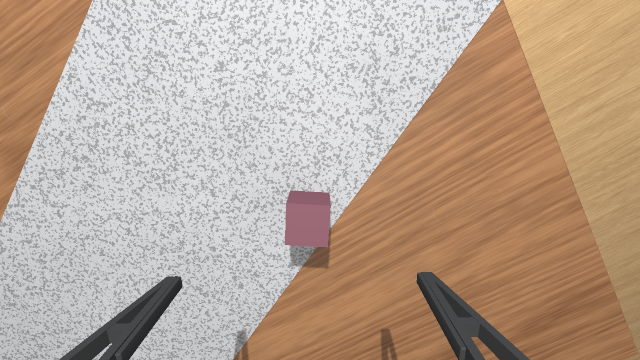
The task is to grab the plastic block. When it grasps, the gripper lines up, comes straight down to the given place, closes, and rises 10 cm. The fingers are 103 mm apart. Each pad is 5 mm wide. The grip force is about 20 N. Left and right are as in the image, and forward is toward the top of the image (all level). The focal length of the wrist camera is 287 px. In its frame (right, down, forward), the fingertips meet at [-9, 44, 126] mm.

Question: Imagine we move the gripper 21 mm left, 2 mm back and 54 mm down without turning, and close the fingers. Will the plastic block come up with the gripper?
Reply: No.

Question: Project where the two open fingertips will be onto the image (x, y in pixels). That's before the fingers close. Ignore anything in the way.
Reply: [188, 231] and [354, 228]
